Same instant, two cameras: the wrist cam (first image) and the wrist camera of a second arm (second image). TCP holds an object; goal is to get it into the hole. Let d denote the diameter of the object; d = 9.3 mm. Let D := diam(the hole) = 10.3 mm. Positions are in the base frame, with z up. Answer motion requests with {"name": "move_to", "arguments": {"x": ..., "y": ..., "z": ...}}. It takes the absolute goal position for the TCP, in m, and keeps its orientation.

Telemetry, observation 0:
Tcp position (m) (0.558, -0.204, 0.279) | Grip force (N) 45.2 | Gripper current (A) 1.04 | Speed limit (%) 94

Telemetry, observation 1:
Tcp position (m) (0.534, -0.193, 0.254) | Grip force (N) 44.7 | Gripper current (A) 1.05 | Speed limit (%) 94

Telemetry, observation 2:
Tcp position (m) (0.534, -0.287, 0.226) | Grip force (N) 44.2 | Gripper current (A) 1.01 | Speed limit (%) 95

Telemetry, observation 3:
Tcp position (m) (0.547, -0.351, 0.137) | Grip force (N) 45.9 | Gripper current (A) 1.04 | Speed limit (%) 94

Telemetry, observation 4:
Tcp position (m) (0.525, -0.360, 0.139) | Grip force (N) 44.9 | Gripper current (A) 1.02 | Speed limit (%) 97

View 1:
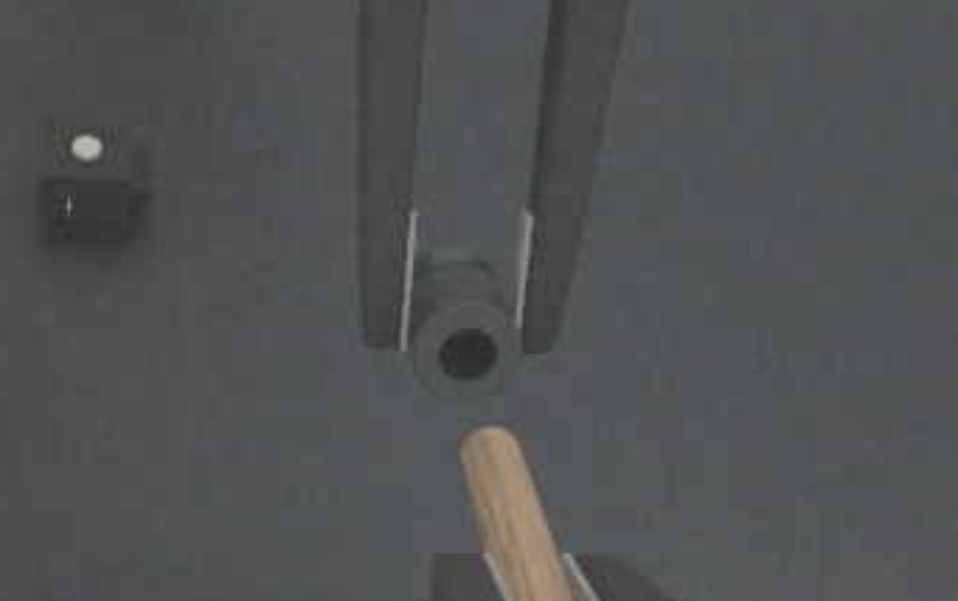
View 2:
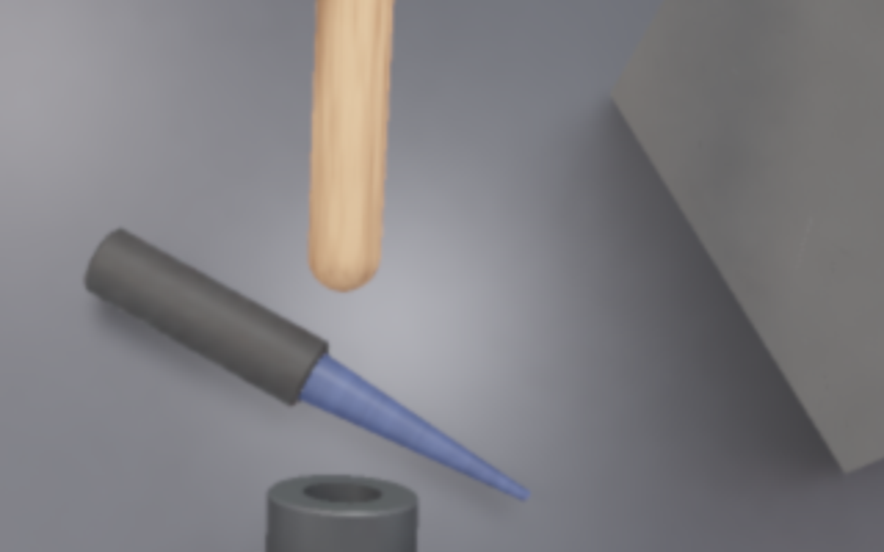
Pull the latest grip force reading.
44.9 N
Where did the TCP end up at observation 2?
(0.534, -0.287, 0.226)
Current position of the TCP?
(0.525, -0.360, 0.139)
